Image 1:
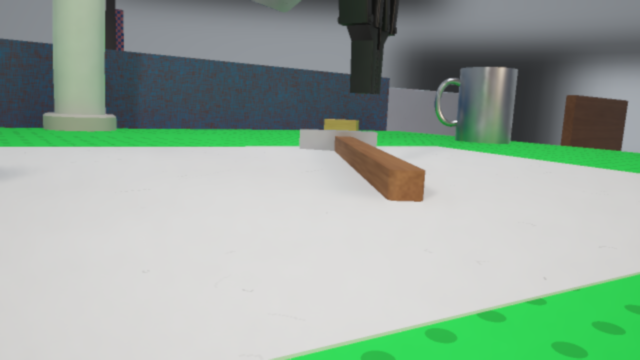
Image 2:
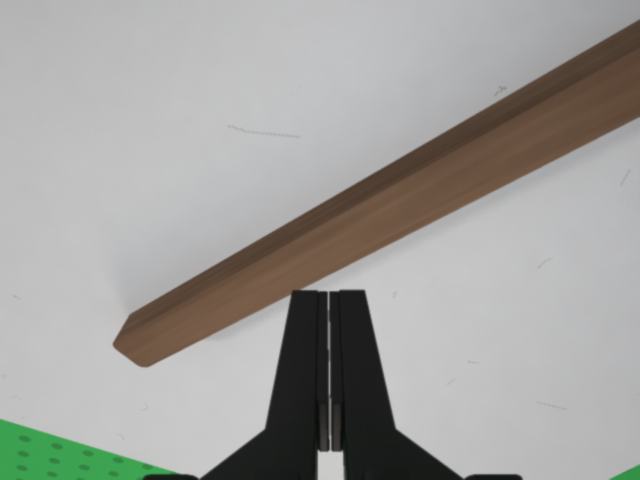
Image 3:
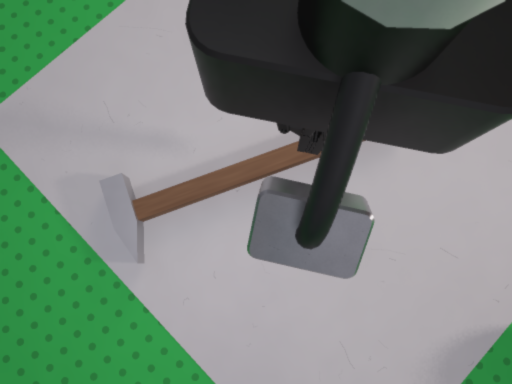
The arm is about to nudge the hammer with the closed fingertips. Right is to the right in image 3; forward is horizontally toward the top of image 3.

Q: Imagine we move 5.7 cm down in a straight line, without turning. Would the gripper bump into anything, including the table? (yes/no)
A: yes
